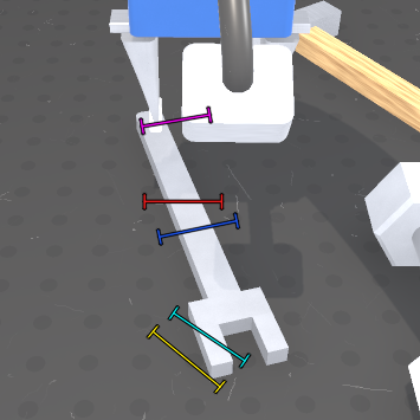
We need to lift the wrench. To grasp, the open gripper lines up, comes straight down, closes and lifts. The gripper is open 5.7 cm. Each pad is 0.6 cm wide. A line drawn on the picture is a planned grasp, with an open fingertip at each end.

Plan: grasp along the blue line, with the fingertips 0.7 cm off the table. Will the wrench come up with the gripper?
Yes.
